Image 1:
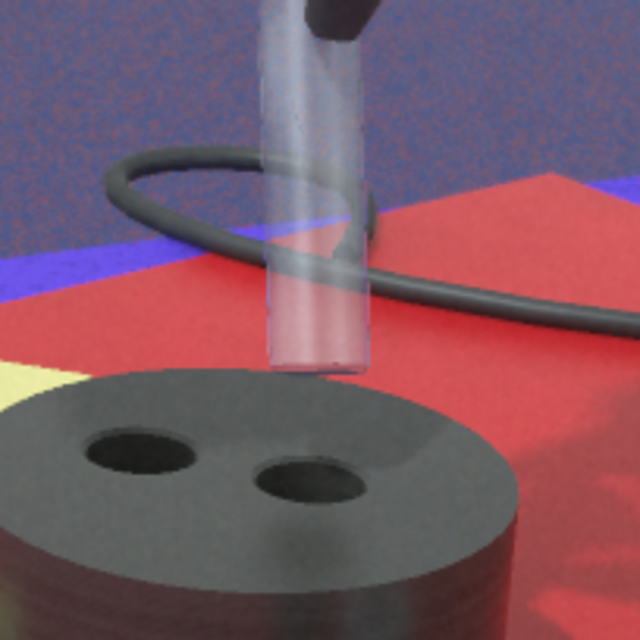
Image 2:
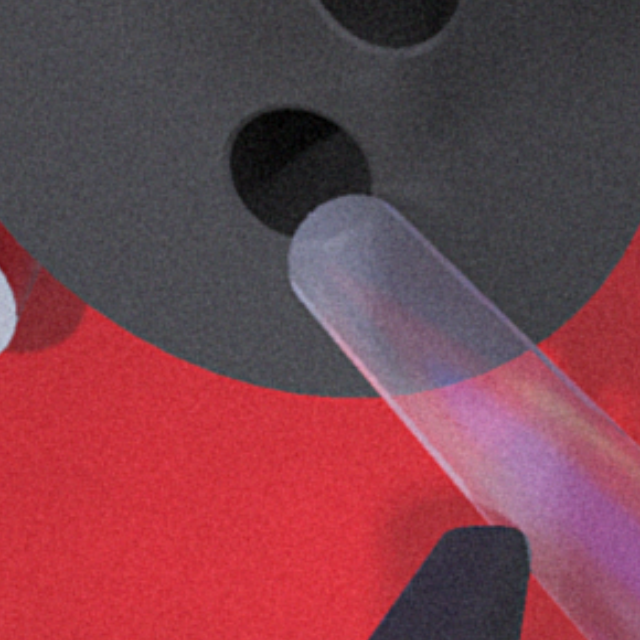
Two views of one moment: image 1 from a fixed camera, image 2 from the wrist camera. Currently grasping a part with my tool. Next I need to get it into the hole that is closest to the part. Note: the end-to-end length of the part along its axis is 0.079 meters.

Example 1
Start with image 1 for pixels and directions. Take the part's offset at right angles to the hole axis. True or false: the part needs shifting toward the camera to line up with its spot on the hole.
True
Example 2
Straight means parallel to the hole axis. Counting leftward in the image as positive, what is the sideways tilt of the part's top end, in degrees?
5°
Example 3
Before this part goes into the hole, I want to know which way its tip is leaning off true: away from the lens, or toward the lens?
Toward the lens
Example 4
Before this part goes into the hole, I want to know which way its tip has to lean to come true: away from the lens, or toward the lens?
Away from the lens
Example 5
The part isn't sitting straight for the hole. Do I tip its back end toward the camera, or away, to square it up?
Toward
